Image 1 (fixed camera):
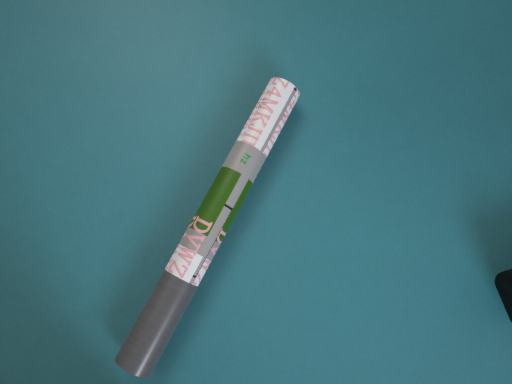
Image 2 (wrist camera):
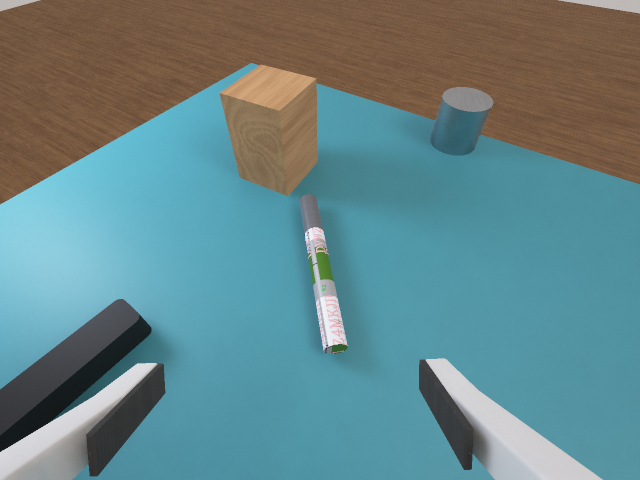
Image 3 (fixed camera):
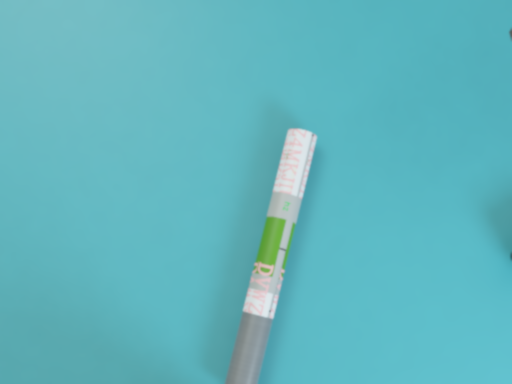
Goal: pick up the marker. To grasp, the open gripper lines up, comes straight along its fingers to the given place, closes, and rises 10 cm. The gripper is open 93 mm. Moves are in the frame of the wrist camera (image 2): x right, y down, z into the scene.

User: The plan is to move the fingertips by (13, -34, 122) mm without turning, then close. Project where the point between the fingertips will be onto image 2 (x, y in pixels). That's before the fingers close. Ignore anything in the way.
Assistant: (324, 262)

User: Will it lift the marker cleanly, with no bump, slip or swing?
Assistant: No

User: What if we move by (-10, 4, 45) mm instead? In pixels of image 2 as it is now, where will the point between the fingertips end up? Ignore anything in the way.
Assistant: (278, 347)

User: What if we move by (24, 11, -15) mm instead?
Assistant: (361, 429)

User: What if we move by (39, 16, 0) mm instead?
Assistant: (399, 420)

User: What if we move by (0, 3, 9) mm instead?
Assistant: (294, 374)

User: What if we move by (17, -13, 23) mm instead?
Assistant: (335, 323)

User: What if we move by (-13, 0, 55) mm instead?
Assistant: (275, 334)

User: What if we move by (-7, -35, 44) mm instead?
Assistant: (284, 269)

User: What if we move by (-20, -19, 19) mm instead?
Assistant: (247, 314)
